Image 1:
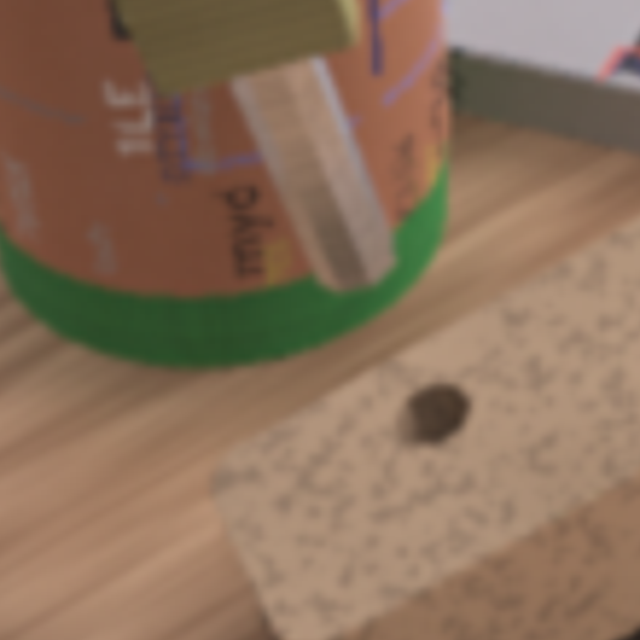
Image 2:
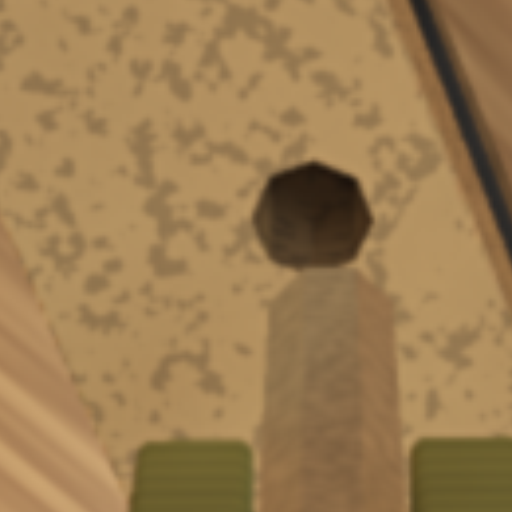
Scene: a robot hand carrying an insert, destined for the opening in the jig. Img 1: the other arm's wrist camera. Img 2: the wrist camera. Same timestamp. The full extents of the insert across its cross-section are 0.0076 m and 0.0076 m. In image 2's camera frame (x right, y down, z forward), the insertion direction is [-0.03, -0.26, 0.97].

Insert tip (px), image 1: (356, 261)
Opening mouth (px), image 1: (432, 414)
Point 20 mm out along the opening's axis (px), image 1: (368, 285)
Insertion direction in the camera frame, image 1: [0.35, 0.49, 0.80]
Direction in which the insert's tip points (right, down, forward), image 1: [0.31, 0.50, 0.81]
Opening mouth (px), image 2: (312, 218)
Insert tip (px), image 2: (330, 324)
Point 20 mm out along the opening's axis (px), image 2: (310, 319)
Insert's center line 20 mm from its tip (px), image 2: (332, 471)
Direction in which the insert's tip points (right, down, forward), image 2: [-0.03, -0.30, 0.95]
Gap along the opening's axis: 22.1 mm
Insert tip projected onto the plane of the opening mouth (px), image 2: (331, 212)
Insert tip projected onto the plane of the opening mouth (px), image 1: (427, 406)

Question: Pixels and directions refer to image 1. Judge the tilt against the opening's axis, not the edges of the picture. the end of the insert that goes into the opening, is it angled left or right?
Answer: left
